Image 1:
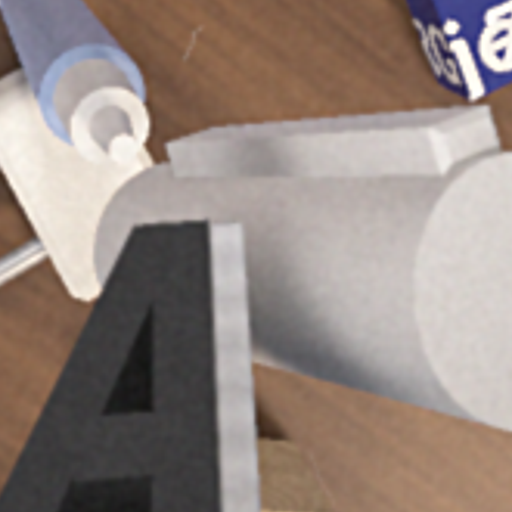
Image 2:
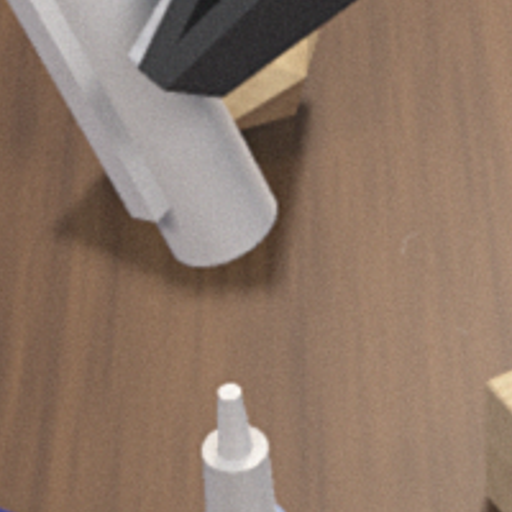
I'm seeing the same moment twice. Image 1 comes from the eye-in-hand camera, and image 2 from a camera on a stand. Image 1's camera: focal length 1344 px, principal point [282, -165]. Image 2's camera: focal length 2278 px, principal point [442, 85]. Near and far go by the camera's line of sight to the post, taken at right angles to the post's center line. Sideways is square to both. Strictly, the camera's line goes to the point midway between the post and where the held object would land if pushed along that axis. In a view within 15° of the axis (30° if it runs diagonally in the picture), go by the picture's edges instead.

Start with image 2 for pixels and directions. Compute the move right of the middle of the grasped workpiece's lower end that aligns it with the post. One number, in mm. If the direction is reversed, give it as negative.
-1.3

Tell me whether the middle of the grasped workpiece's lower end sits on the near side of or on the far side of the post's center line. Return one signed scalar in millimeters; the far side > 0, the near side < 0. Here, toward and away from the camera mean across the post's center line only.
1.1

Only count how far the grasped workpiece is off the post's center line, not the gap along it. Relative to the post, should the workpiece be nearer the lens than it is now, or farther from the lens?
Nearer

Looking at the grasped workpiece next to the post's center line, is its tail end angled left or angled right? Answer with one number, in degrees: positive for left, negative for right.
19

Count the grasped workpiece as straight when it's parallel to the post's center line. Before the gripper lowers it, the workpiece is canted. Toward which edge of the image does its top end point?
Left

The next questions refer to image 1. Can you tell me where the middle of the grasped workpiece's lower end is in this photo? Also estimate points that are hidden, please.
[171, 247]

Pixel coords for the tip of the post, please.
[123, 149]

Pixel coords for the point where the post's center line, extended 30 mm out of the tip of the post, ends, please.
[179, 245]

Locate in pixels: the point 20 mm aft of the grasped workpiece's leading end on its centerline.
[285, 261]

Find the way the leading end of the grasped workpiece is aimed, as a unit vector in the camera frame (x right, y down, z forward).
[-0.45, 0.22, 0.86]

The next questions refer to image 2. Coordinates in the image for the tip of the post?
[229, 392]

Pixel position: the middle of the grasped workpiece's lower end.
[224, 227]

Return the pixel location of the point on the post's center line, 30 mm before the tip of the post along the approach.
[211, 203]

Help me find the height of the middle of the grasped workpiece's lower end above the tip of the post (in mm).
25.3 mm

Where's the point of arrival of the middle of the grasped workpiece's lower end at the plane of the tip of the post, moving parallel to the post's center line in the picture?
[239, 384]

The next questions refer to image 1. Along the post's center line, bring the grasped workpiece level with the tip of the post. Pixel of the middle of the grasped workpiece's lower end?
[125, 166]

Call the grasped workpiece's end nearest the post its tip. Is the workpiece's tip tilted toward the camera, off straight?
No.

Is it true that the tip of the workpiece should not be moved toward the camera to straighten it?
No

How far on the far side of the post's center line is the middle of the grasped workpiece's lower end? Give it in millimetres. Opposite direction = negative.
1.6

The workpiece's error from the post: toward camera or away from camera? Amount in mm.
Away from camera, 1.6 mm.
